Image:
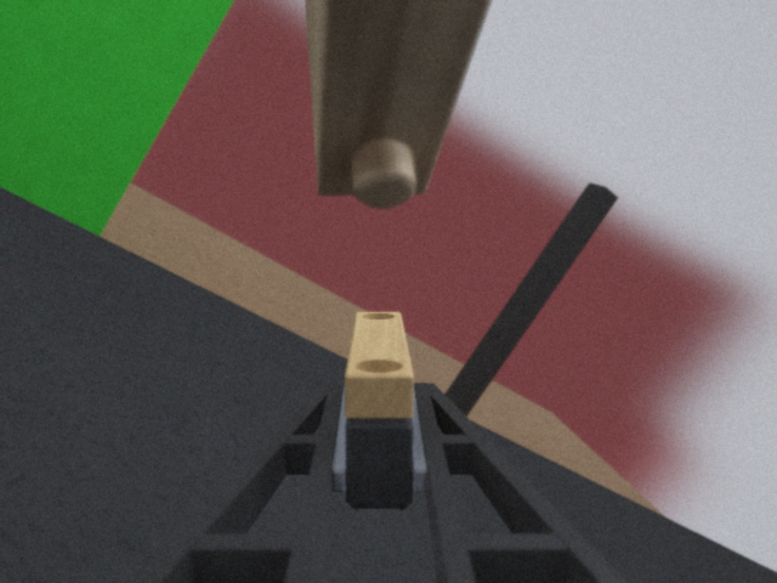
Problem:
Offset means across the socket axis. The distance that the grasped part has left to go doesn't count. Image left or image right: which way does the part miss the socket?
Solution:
Image right

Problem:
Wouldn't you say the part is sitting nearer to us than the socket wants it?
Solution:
Yes

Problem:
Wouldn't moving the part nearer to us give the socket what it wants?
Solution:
No

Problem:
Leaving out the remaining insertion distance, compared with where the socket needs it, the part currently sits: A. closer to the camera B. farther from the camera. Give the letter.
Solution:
A

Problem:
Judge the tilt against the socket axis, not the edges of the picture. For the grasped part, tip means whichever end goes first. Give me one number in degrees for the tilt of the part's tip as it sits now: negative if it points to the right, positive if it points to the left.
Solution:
-6°

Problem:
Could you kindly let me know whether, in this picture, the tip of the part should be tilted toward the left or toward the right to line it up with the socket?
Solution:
The tip should be tilted toward the left.

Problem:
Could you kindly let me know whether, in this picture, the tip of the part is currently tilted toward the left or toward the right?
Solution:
The tip is tilted toward the right.

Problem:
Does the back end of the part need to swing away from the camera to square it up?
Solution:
No

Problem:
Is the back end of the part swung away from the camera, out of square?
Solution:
Yes
